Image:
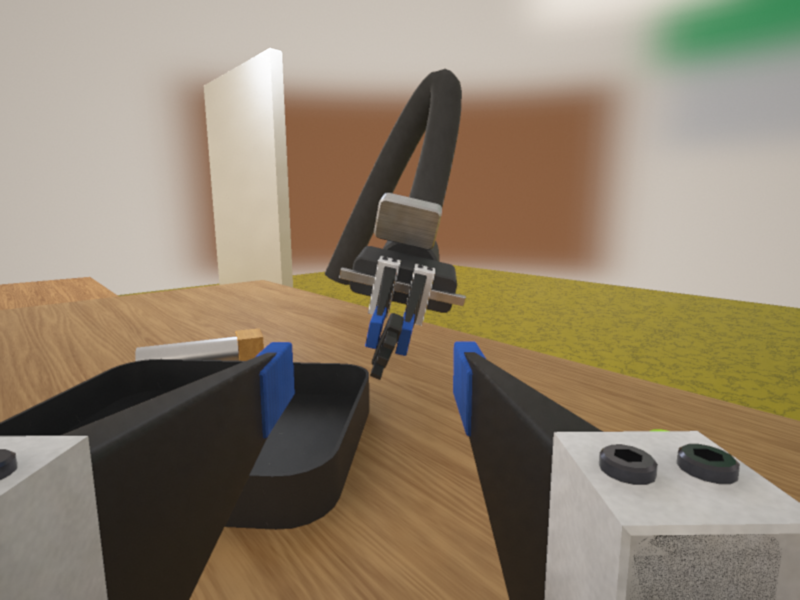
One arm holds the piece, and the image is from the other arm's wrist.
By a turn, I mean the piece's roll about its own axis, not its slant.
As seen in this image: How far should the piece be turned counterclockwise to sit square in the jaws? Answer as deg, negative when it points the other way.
+10
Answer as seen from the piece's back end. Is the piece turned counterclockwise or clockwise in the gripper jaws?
counterclockwise
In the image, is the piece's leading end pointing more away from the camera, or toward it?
toward
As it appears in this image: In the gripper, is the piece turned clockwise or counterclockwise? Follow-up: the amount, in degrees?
clockwise, 10°
